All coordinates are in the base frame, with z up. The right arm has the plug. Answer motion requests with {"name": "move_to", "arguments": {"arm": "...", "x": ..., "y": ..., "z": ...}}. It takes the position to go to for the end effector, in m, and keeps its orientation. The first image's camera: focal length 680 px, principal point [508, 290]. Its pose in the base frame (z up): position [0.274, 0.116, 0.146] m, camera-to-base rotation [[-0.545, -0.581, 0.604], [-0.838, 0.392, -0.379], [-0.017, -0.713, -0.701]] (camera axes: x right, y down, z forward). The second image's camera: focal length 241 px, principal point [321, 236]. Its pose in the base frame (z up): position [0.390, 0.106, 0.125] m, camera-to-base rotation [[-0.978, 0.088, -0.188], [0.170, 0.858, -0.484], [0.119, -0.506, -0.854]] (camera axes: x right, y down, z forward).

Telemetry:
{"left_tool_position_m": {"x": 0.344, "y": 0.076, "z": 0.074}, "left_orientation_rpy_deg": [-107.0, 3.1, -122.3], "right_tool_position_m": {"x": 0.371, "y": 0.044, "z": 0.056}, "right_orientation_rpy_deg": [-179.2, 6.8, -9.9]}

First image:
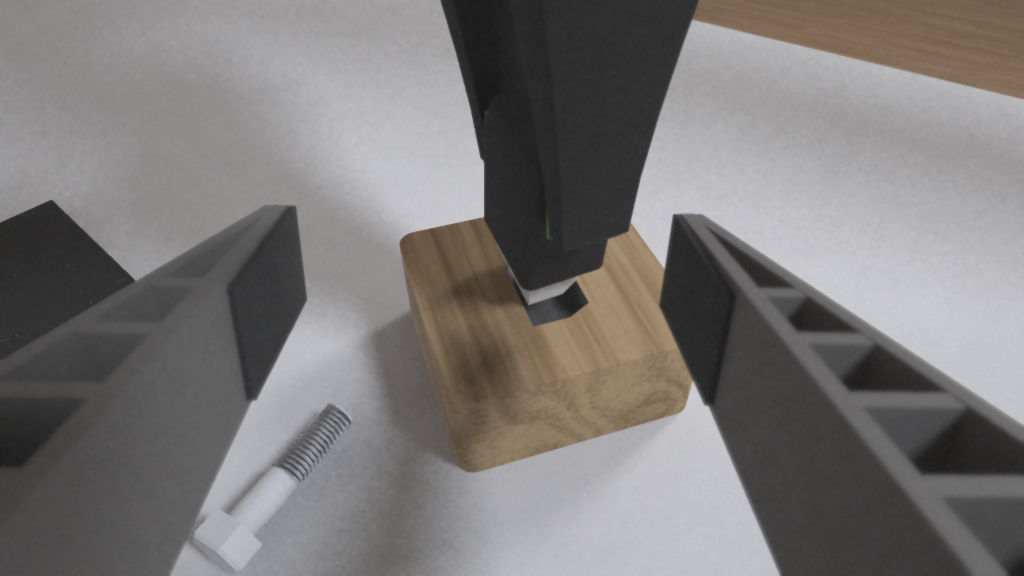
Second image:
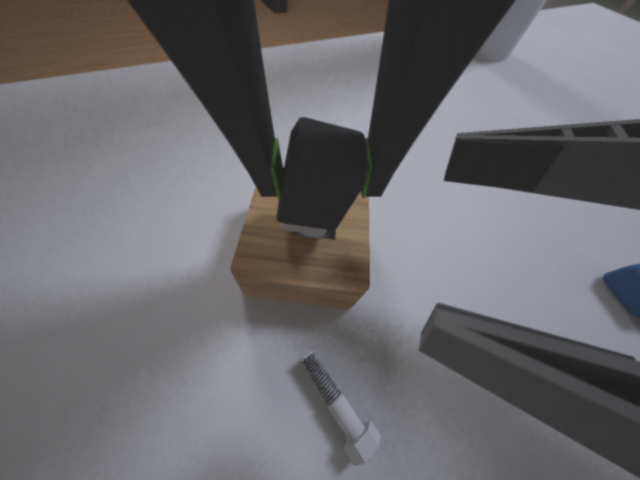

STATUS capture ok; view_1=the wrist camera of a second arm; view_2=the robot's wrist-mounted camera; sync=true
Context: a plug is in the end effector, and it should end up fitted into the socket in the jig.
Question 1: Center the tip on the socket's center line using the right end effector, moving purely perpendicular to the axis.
{"name": "move_to", "arguments": {"arm": "right", "x": 0.365, "y": 0.045, "z": 0.056}}
